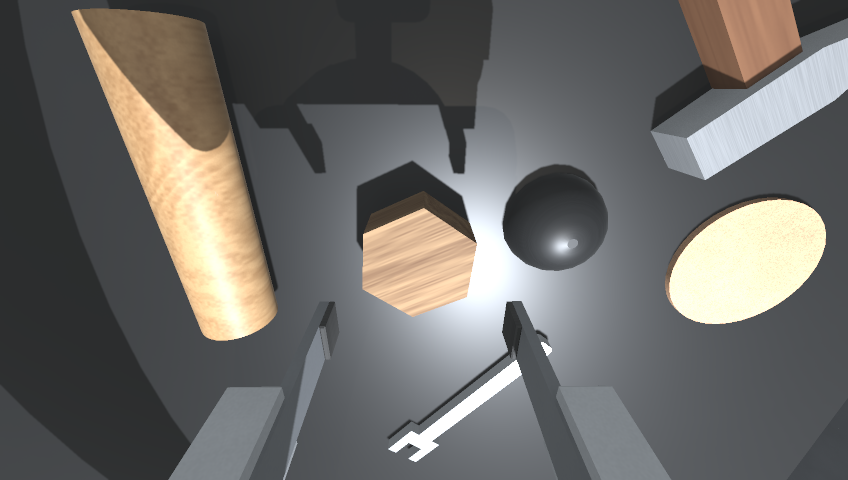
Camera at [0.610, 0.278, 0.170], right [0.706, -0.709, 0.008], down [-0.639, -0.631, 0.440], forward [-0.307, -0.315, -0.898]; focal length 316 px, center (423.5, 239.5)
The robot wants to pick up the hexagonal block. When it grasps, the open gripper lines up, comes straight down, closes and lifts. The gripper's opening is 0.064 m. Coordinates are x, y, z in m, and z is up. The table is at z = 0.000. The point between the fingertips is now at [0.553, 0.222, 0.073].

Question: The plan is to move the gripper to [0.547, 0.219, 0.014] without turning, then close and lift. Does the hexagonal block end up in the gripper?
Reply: Yes
